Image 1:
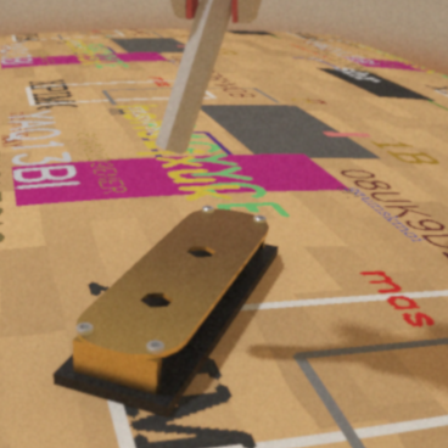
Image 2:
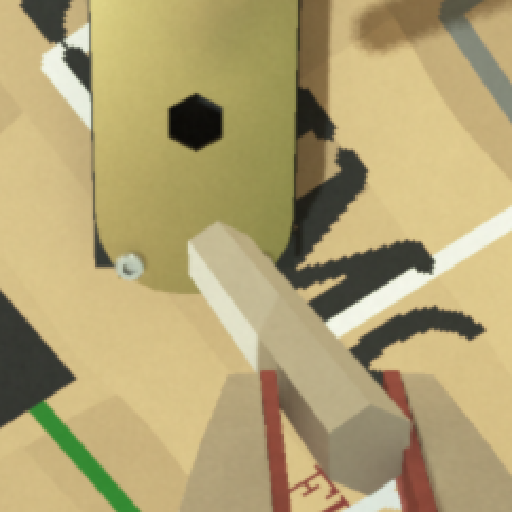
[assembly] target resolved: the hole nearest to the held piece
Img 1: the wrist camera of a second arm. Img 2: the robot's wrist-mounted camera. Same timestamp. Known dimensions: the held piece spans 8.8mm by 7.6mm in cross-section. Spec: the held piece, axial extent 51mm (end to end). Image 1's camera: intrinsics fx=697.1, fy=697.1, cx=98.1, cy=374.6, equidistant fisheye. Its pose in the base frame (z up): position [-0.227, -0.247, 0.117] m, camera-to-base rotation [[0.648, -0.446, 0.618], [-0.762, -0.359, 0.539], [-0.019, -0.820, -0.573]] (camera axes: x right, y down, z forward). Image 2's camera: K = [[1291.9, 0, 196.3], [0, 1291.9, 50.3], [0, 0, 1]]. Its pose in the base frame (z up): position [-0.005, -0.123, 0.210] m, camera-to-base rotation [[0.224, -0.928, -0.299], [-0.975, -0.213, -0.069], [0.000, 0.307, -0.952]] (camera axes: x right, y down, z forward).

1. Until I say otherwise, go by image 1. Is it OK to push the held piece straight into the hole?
Not yet. Tilt the held piece's tail end 16° left, pivoting on its tip. Move the held piece 0.0028 m left and 0.0006 m away from the camera. Then push it straight in.
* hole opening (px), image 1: (157, 299)
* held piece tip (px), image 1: (170, 148)
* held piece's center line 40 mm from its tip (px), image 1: (215, 7)
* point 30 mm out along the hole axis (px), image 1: (159, 206)
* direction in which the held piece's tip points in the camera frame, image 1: [-0.25, 0.79, 0.56]
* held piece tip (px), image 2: (218, 254)
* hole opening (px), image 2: (195, 122)
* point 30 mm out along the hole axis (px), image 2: (195, 200)
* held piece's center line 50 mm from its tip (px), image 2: (365, 444)
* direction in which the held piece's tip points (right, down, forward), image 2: [-0.24, -0.19, 0.95]
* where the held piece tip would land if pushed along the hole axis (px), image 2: (213, 119)
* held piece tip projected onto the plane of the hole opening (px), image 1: (166, 301)

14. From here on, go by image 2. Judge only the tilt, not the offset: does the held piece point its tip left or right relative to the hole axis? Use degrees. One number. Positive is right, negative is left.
-14
